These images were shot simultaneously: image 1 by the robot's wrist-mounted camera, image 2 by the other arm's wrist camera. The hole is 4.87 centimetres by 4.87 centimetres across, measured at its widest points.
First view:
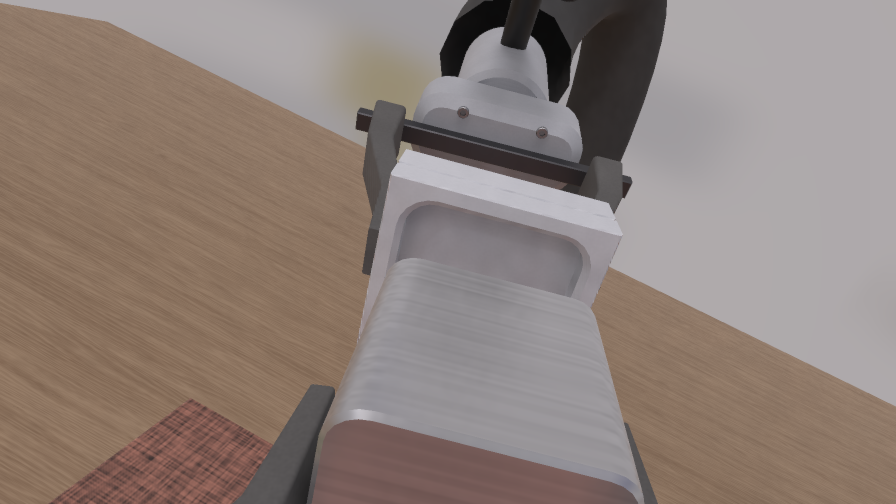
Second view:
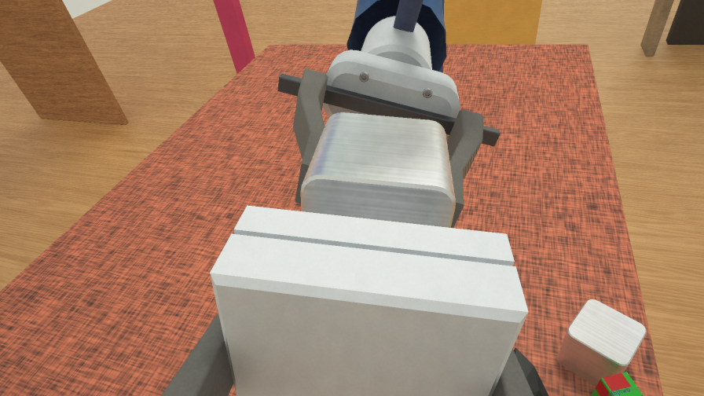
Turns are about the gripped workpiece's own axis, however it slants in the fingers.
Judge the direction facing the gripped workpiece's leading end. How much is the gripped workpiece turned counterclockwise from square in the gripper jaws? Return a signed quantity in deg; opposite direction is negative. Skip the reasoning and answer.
10

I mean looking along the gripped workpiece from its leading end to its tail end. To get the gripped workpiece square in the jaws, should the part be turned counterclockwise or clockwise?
Clockwise

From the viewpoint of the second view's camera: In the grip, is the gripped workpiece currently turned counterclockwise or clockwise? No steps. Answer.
Counterclockwise

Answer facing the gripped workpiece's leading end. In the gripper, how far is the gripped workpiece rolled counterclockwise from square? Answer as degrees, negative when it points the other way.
10

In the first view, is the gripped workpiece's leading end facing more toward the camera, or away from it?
Away
